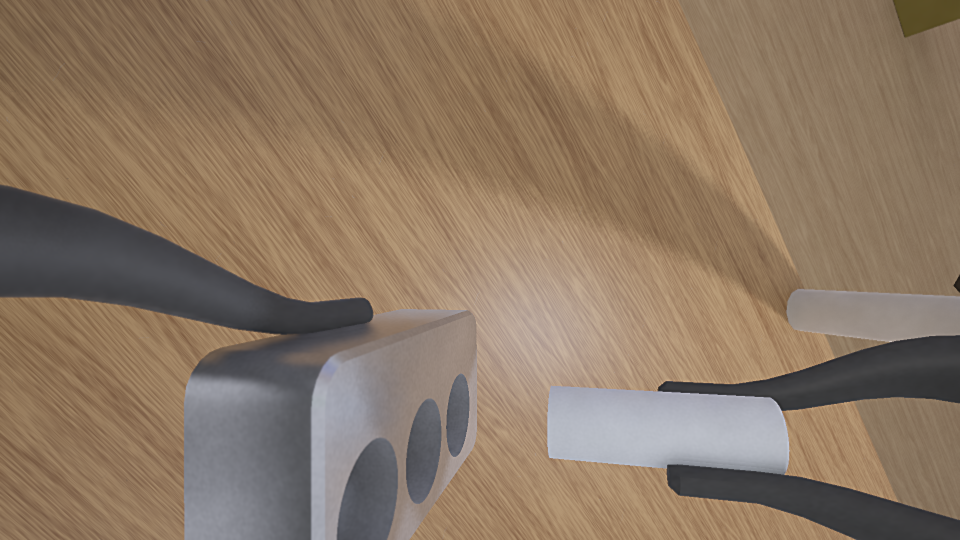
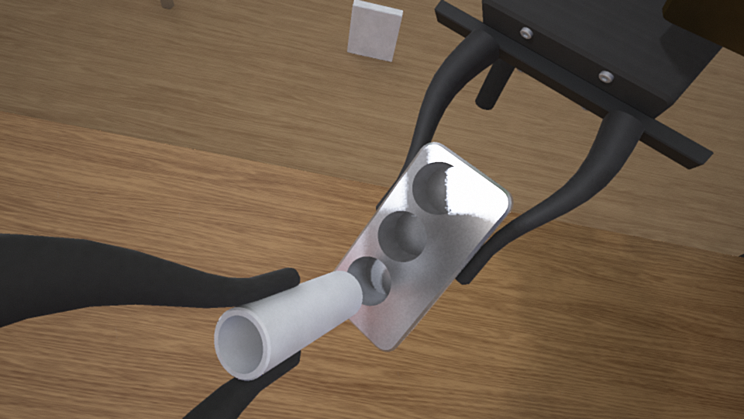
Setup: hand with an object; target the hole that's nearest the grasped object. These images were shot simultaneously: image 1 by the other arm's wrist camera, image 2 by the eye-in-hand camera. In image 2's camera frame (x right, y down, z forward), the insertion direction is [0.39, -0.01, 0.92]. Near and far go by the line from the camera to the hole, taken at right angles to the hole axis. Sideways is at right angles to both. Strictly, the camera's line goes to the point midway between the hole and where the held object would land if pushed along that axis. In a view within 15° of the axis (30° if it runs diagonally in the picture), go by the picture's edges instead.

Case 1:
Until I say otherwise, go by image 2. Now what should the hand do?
It's lined up and straight, so slide it straight in.
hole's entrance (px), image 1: (458, 414)
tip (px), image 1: (550, 421)
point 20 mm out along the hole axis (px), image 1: (533, 419)
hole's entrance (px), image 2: (368, 281)
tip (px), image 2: (341, 294)
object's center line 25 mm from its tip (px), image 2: (302, 313)
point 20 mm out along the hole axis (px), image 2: (346, 291)
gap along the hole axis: 25 mm
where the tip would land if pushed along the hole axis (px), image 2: (368, 281)
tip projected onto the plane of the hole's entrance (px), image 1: (458, 414)
